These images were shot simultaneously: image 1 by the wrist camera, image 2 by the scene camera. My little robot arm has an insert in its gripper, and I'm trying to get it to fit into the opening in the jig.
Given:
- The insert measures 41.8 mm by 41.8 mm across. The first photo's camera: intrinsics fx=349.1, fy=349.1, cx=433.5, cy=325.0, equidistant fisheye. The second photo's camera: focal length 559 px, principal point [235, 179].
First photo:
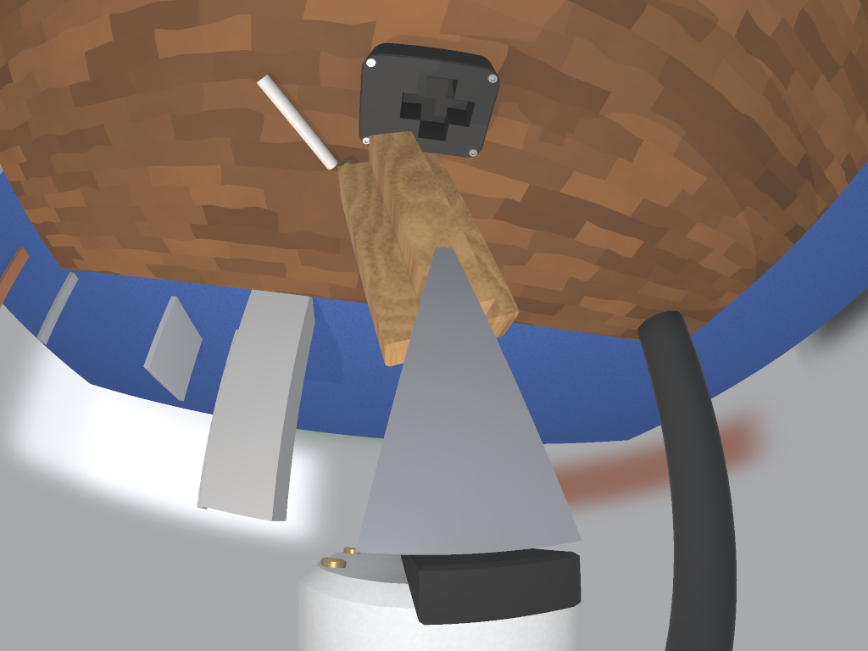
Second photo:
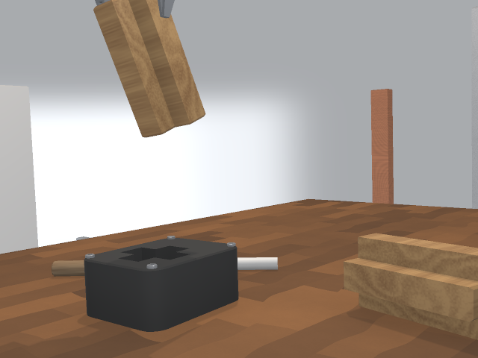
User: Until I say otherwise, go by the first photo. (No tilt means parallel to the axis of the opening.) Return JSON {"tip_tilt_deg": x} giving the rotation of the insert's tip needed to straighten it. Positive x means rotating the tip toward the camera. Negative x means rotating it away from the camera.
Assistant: {"tip_tilt_deg": -7}

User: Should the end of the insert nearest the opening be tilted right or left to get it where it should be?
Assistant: right

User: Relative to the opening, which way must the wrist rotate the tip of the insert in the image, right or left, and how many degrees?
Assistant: Right, 19 degrees

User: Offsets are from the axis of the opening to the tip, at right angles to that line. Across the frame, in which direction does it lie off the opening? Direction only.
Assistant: left

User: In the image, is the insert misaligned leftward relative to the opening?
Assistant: Yes

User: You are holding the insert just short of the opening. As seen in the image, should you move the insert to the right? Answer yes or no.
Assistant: Yes

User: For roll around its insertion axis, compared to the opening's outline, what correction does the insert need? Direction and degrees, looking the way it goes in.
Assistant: Clockwise 2°

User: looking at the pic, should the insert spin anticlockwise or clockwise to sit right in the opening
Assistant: clockwise
